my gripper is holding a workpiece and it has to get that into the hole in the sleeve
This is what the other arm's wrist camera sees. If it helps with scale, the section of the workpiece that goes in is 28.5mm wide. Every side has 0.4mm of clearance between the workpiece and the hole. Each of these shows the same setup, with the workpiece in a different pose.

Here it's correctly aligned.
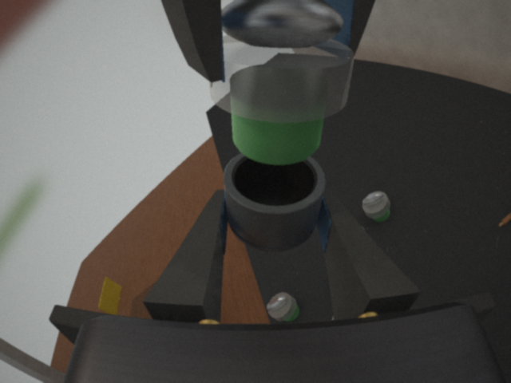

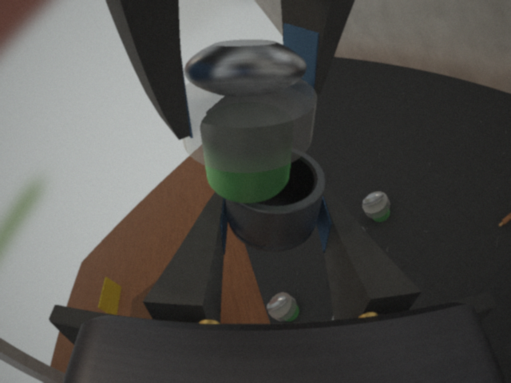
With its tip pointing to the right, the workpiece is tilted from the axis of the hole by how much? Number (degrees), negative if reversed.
0

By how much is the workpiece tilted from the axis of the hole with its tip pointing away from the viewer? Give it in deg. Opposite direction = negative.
0

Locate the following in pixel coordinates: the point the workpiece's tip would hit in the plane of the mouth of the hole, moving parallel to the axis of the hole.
(248, 179)

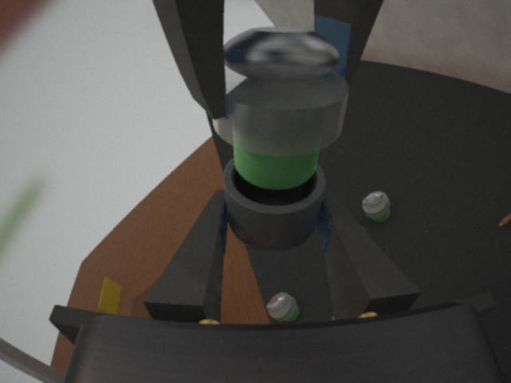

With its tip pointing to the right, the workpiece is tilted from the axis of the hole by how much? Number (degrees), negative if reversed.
0

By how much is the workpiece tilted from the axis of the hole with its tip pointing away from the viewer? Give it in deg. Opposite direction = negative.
0

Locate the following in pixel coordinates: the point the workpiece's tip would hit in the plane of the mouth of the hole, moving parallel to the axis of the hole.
(274, 174)

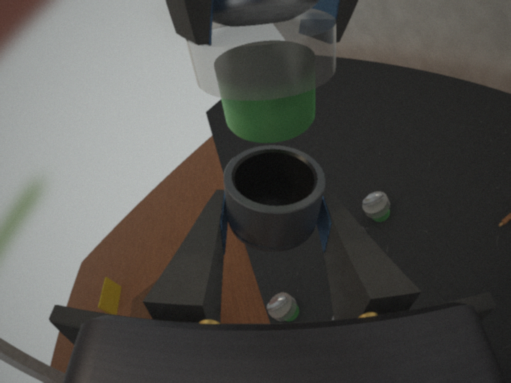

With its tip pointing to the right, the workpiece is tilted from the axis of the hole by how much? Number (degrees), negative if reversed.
6

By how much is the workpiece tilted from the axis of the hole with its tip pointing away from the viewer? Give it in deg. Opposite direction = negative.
5

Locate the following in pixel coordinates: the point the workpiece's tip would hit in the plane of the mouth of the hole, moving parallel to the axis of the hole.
(269, 169)

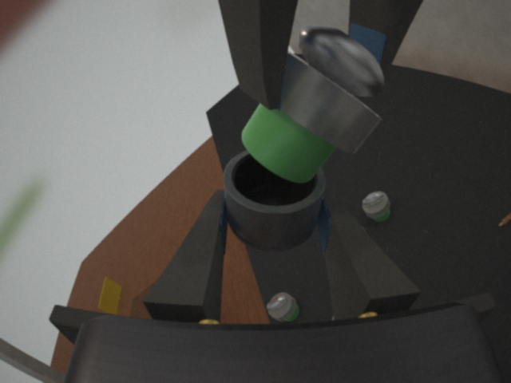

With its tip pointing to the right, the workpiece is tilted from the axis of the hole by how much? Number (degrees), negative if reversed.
-30

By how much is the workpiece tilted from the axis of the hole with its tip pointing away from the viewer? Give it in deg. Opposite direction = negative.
-14

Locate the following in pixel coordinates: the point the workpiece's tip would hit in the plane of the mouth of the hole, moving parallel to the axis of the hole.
(275, 174)

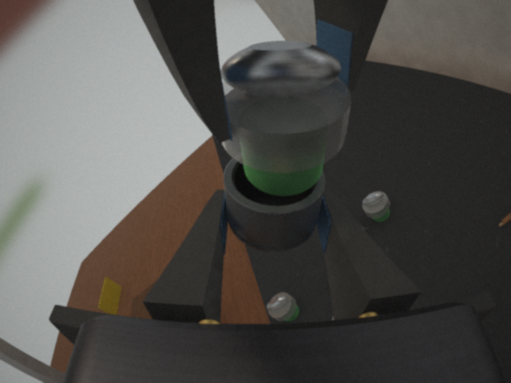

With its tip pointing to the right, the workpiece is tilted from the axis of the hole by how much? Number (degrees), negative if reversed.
4

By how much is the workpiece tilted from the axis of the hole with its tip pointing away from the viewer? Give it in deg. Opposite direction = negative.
6

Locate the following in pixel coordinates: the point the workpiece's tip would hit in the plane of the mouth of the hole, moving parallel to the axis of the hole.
(283, 170)

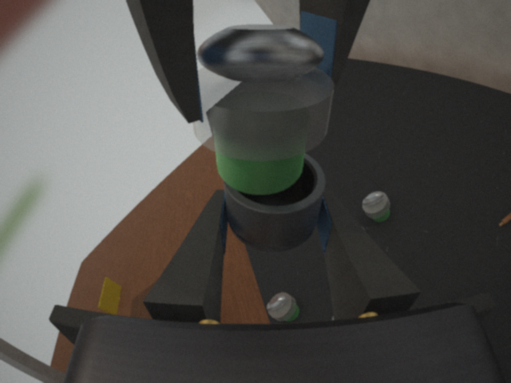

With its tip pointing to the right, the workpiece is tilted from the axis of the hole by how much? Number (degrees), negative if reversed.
0

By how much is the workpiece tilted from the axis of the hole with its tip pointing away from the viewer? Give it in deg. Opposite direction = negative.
0

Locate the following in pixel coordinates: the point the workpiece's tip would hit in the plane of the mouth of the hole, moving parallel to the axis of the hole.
(259, 181)

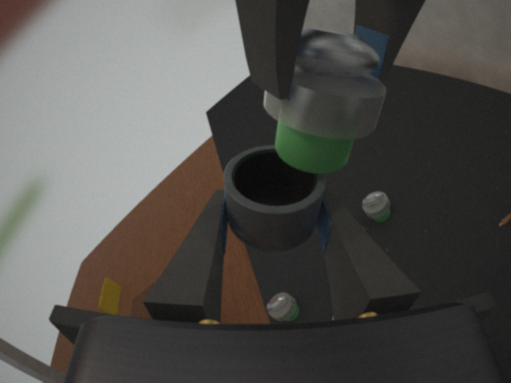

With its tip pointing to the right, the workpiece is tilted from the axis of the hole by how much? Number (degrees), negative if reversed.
-4

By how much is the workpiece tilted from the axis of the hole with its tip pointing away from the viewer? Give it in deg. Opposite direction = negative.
-4

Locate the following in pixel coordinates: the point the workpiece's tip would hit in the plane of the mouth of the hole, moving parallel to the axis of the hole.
(310, 158)
